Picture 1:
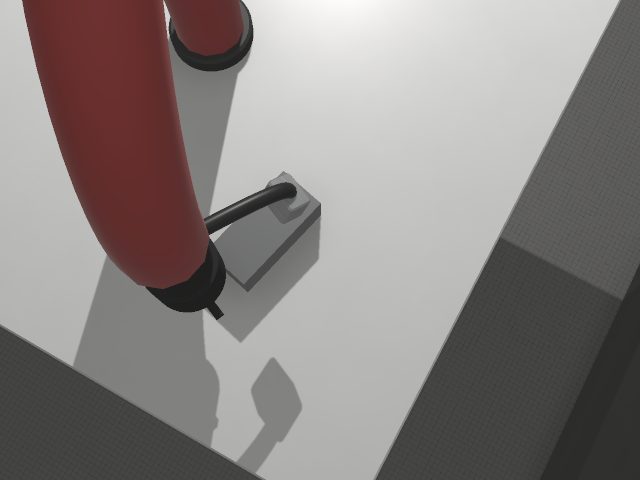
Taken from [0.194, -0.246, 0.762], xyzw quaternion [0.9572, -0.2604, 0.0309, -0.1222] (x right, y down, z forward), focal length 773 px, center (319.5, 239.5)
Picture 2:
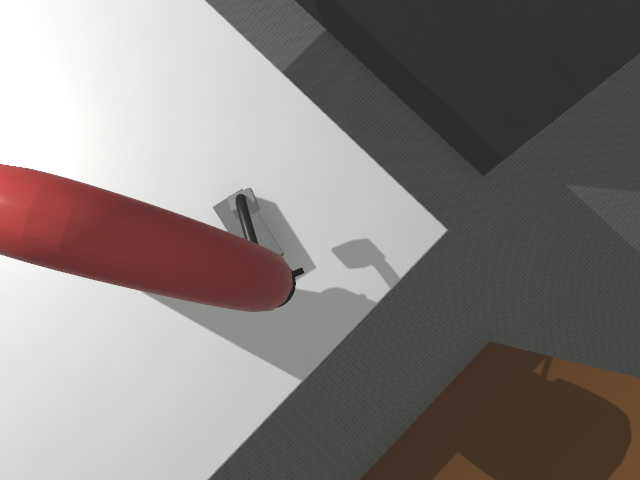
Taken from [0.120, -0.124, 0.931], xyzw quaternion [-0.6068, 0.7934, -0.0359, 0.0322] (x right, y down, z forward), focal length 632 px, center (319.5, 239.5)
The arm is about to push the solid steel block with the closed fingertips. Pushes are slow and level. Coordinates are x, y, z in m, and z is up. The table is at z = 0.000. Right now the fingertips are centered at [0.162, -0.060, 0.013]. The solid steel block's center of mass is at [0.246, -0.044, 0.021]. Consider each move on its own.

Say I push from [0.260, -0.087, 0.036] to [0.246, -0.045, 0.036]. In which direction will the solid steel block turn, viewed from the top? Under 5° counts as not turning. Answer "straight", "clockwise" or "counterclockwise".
straight

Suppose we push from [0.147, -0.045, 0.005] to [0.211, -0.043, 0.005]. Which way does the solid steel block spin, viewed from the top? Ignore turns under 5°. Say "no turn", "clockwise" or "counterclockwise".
no turn

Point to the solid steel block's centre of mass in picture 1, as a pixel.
[265, 232]
